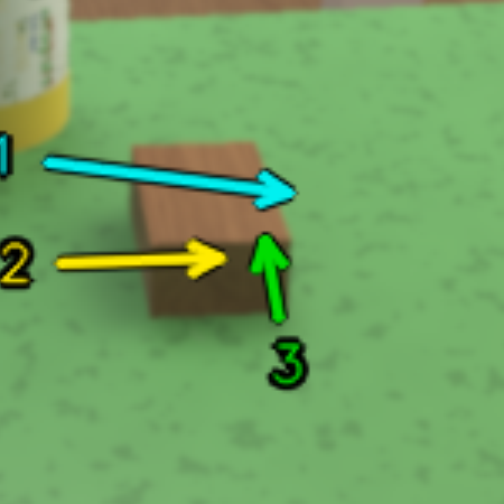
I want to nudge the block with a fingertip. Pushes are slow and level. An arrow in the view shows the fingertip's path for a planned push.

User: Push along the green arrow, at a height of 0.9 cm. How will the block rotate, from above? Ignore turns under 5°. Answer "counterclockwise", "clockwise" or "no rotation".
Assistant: counterclockwise
